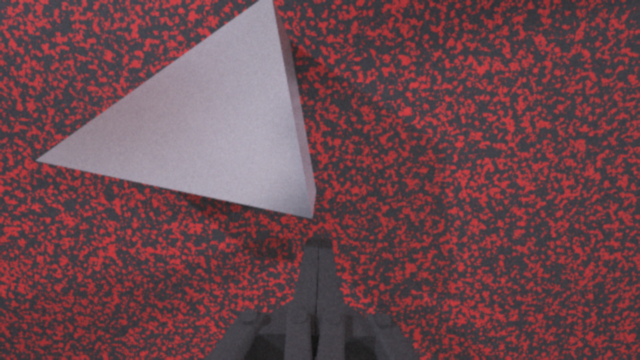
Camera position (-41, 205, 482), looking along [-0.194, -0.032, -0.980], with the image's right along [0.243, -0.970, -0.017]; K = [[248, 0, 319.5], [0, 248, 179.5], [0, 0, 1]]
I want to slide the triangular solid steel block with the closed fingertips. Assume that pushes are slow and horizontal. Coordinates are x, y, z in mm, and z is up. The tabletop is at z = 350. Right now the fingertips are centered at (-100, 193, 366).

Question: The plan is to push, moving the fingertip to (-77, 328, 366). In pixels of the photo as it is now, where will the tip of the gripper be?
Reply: (53, 141)

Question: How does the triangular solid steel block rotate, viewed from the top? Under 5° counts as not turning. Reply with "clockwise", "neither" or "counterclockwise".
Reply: neither
